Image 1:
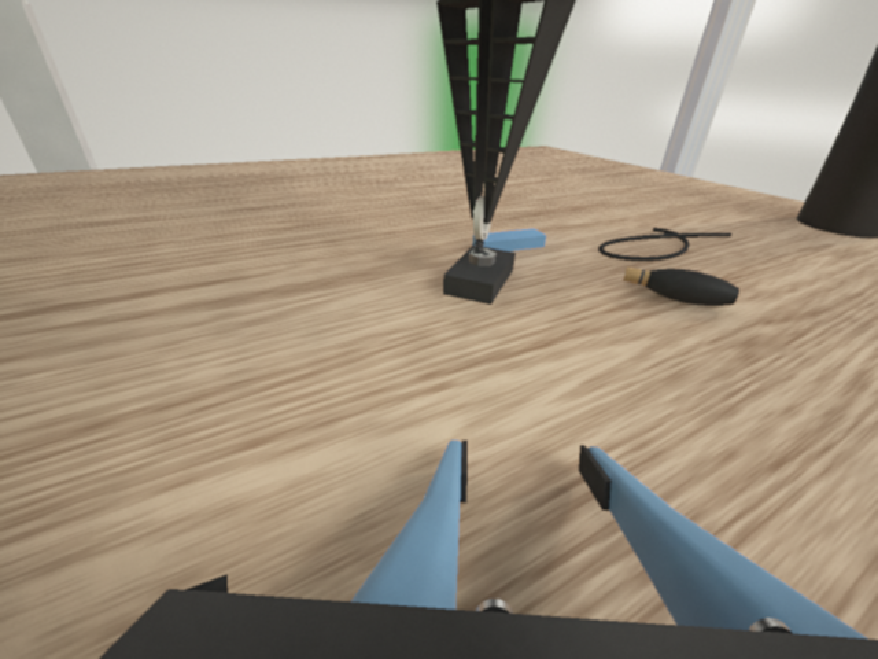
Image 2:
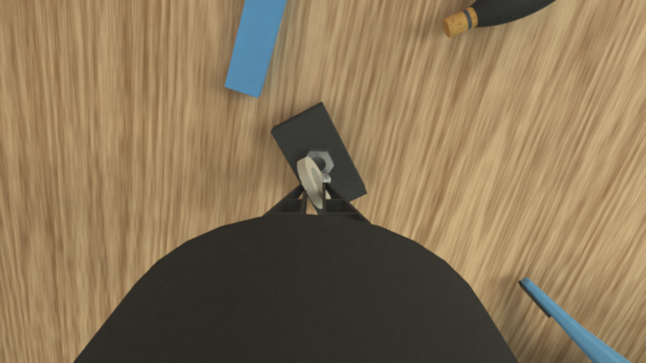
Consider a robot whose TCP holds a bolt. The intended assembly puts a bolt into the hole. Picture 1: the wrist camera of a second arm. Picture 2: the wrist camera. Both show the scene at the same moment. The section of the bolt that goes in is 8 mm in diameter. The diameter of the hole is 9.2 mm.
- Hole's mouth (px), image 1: [482, 253]
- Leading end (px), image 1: [478, 255]
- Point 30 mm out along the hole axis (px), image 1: [487, 209]
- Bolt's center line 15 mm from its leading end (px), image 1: [480, 232]
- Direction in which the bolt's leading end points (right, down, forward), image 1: [-0.11, 0.97, 0.22]
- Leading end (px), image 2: [324, 180]
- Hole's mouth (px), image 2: [317, 164]
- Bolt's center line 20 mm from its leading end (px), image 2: [316, 182]
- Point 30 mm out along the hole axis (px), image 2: [316, 183]
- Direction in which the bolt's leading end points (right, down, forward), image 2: [0.22, -0.06, 0.97]
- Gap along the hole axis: 1.8 mm
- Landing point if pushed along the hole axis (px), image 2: [324, 179]
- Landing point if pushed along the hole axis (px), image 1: [477, 257]
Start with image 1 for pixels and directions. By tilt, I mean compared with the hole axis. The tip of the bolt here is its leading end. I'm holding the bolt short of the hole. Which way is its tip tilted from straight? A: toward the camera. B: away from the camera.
A
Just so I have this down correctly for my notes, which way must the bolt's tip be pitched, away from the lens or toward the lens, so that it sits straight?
Away
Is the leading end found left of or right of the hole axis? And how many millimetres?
3.1 mm left
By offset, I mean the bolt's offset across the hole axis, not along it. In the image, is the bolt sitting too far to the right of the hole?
No
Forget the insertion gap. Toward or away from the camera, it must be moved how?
Away from the camera
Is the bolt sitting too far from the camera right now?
No
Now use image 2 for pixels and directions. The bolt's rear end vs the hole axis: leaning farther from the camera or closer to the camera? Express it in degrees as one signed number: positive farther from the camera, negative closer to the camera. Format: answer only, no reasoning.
-16.9
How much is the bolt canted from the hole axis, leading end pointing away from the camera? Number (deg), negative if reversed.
16.9
